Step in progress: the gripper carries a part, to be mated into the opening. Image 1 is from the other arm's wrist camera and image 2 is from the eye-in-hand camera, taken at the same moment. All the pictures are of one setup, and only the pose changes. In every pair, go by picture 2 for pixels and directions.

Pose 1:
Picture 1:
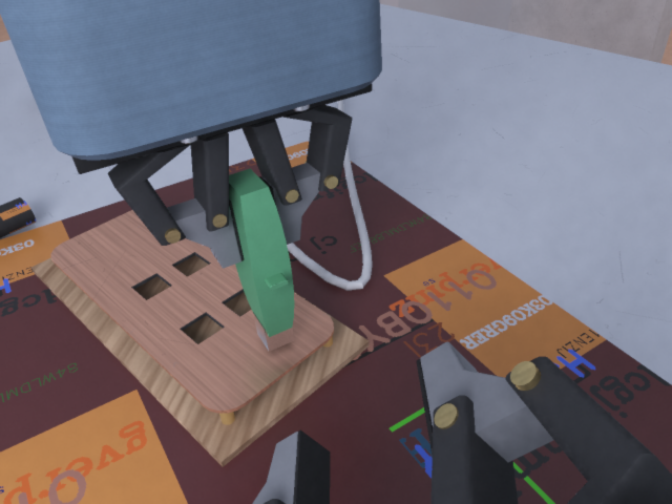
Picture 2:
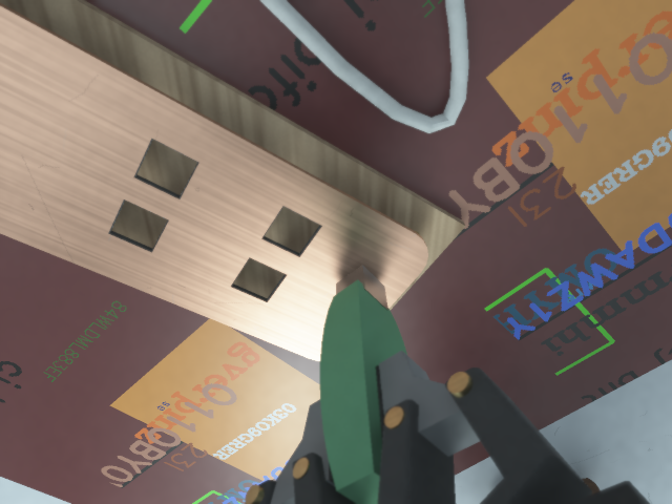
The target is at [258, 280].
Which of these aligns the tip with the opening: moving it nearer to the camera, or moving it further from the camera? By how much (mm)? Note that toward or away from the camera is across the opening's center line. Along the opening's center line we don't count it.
0.8 mm nearer

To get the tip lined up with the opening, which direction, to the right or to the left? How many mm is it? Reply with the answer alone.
32.4 mm left

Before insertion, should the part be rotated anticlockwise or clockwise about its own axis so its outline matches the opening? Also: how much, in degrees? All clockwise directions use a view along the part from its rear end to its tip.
17° anticlockwise

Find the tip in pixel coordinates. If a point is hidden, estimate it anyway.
[360, 283]

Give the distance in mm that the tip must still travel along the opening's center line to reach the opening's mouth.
1.1 mm

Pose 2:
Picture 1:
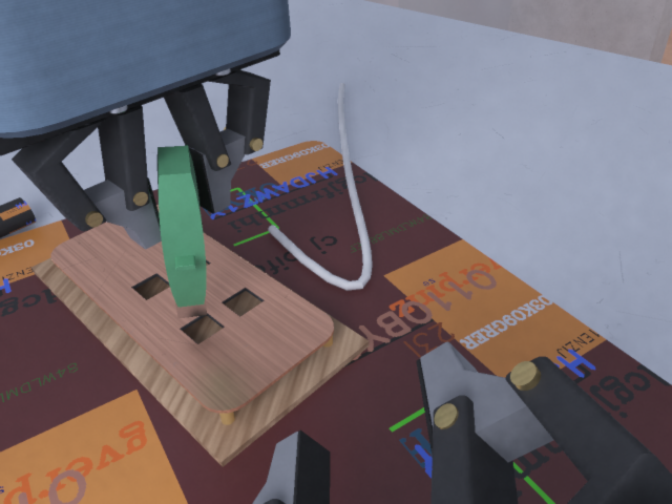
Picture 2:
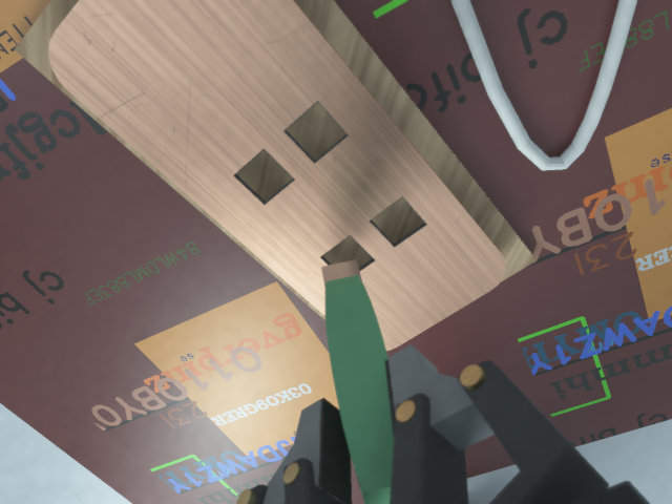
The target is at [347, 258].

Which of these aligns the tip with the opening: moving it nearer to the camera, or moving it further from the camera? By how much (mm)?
1.2 mm further

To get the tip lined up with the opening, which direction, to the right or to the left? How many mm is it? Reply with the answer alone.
2.2 mm right

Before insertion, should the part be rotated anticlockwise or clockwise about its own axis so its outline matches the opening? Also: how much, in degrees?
31° anticlockwise

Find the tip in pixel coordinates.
[341, 275]

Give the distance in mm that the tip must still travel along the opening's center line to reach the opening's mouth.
11.0 mm

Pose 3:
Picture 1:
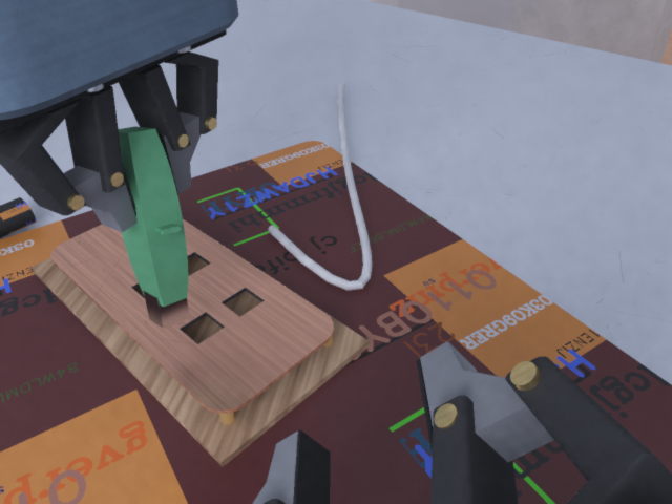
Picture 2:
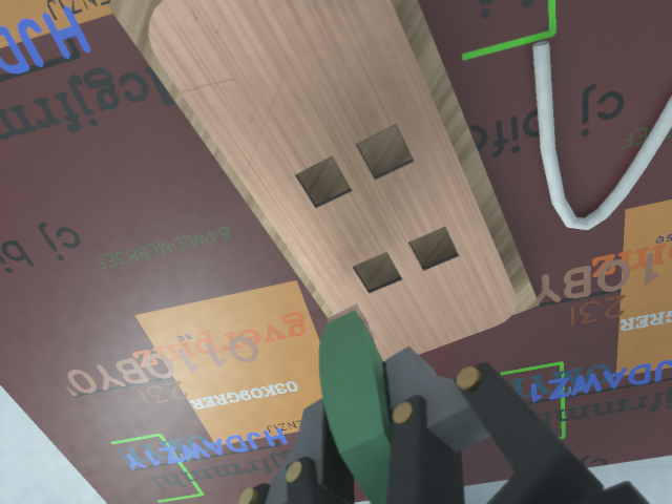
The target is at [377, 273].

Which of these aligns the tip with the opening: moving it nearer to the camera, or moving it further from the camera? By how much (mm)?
8.0 mm nearer

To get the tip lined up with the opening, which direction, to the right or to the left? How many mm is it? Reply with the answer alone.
10.9 mm right

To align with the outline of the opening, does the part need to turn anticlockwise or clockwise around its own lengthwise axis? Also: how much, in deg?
1° anticlockwise

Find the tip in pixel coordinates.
[349, 323]

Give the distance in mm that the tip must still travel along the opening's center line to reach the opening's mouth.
16.4 mm

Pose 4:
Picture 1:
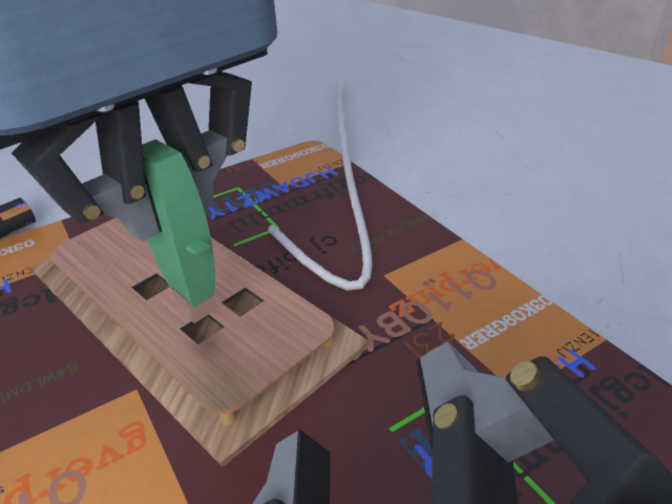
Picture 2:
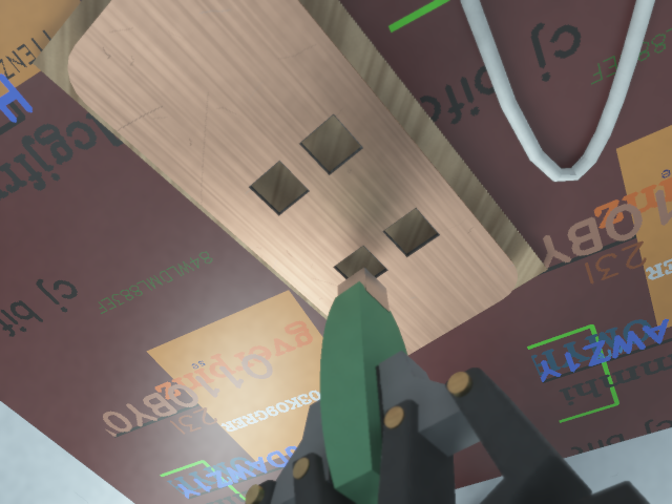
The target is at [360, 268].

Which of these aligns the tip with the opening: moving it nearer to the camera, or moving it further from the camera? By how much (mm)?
0.0 mm

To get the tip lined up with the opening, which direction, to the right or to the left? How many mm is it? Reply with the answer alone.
0.0 mm

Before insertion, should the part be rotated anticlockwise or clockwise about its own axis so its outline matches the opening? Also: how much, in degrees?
0°

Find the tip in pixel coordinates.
[361, 286]

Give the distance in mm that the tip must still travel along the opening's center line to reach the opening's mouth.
9.8 mm

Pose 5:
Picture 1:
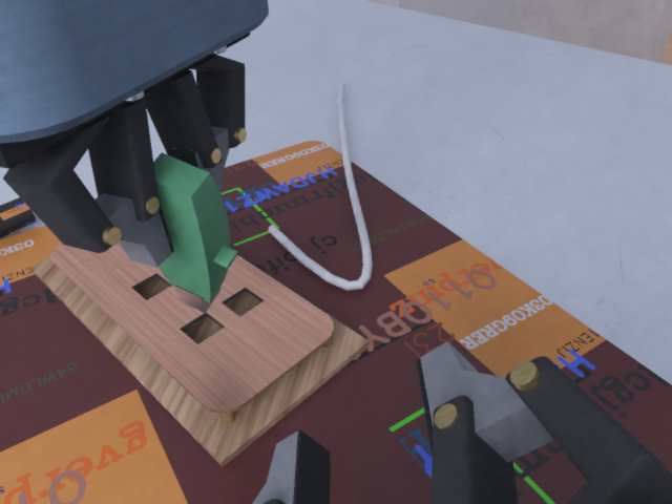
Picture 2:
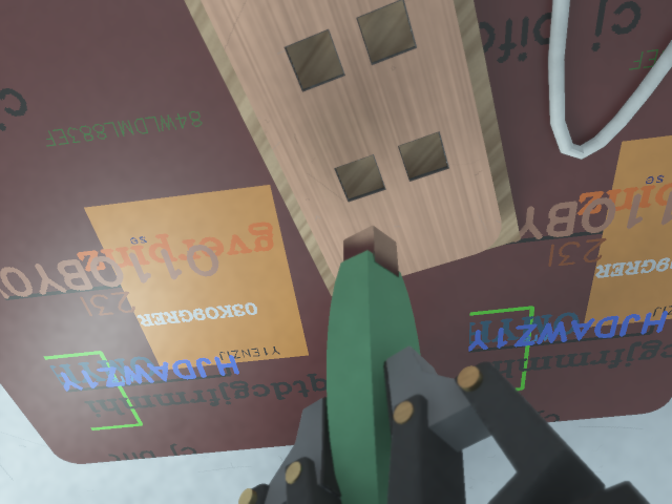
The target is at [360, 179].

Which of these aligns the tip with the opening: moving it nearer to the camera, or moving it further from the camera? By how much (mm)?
8.4 mm nearer

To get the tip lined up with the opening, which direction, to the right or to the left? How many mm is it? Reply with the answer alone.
0.6 mm left

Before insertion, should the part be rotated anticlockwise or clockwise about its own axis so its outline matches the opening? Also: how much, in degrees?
21° clockwise

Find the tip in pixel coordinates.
[369, 240]

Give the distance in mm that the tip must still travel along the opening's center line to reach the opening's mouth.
23.3 mm
